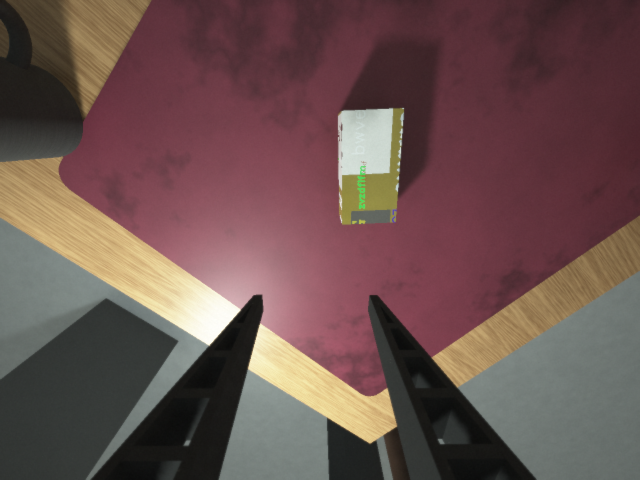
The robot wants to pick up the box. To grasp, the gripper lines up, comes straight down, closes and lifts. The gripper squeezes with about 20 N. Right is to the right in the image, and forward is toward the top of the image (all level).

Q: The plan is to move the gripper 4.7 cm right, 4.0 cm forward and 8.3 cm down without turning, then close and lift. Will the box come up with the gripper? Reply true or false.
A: true
